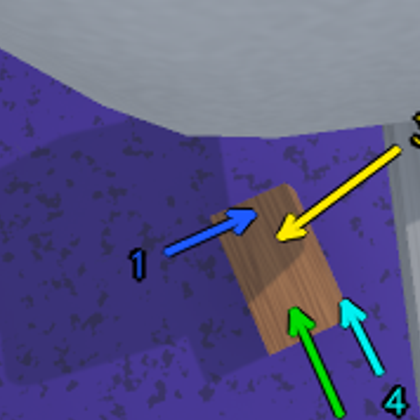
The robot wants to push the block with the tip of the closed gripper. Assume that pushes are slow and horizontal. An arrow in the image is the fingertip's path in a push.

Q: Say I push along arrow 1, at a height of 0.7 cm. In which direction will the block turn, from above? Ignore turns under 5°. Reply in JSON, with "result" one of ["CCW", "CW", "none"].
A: {"result": "CW"}
